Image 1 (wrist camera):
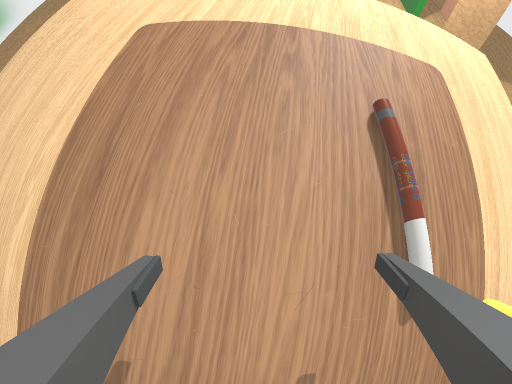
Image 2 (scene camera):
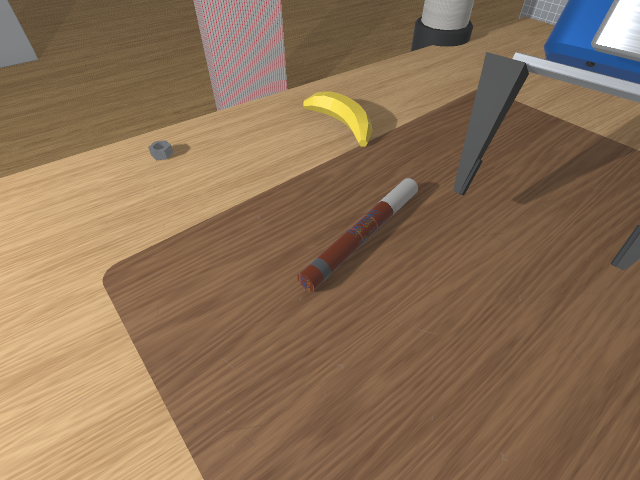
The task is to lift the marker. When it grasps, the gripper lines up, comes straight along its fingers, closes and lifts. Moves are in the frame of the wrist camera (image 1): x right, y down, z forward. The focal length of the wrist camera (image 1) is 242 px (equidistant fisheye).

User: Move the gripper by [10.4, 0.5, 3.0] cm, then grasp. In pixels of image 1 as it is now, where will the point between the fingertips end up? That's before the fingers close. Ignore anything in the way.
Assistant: [419, 247]

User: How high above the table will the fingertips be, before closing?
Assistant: 0.7 cm

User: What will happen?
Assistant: It's held firmly, and lifts cleanly.

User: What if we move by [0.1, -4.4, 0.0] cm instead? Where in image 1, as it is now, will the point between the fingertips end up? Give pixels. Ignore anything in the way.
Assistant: [273, 166]

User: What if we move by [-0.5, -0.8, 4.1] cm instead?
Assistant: [259, 233]

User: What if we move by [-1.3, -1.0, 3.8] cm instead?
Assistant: [246, 230]

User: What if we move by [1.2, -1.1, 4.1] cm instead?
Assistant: [287, 228]

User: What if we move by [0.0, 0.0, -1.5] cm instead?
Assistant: [274, 278]

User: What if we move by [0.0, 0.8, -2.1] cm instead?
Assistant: [275, 302]
